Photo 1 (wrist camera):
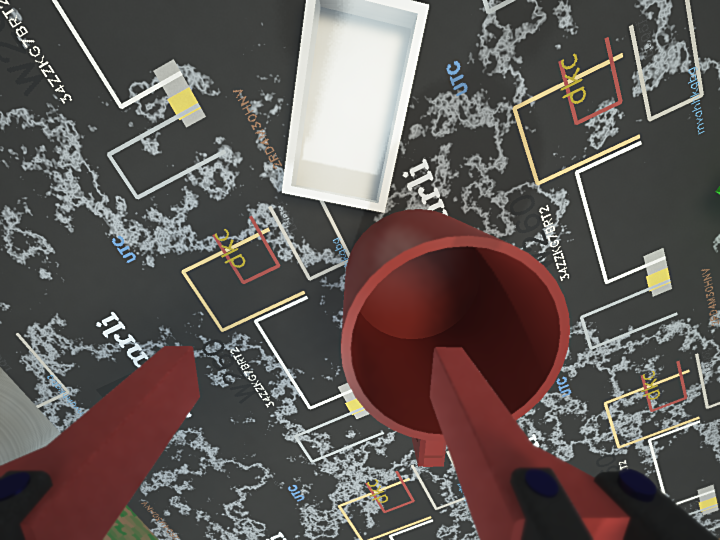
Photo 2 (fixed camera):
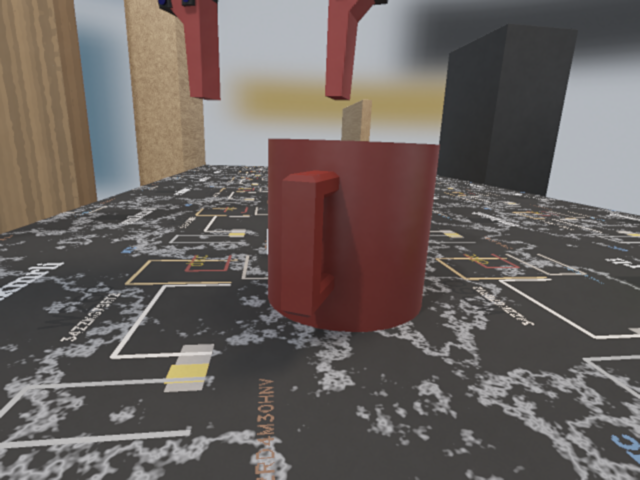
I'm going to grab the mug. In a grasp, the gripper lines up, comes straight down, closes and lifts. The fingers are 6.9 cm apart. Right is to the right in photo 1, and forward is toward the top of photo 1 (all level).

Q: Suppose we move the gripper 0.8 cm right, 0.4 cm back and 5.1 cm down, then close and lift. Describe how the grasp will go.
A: It's held firmly, and lifts cleanly.

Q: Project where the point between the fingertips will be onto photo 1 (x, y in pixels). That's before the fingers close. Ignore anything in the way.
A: (345, 313)

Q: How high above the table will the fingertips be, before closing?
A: 5.2 cm

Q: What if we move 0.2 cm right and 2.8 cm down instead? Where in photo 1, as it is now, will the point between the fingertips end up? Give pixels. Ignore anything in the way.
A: (327, 329)

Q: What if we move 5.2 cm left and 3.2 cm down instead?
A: (188, 325)

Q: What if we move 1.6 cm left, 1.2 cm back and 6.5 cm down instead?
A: (298, 317)

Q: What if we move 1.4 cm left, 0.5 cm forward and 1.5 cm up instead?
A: (250, 390)
